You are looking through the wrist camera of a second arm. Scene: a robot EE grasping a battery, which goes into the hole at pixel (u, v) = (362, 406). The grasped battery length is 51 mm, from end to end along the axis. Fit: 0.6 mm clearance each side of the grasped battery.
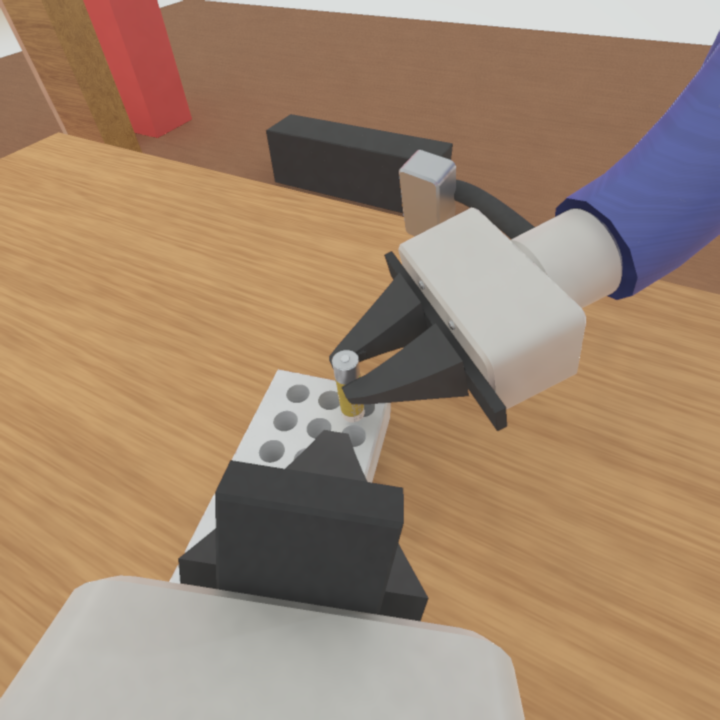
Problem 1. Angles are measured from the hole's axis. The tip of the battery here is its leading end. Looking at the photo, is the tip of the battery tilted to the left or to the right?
To the right.
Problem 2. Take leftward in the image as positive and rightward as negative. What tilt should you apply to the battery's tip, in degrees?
2°
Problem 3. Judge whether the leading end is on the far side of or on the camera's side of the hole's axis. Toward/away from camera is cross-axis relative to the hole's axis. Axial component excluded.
Camera's side
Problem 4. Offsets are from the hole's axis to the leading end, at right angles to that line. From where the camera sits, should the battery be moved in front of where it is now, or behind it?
behind
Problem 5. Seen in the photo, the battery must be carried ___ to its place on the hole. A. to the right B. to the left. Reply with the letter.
A
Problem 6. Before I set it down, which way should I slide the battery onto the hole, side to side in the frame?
Right
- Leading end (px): (352, 413)
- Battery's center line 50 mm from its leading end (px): (345, 359)
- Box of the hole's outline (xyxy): [350, 397, 375, 417]
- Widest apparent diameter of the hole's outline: 24 px
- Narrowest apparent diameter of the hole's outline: 20 px
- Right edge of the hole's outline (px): (375, 406)
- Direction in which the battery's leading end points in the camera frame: [0.07, 0.66, 0.75]
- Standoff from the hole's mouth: 2.9 mm
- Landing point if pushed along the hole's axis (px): (353, 415)
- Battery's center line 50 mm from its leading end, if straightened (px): (348, 359)
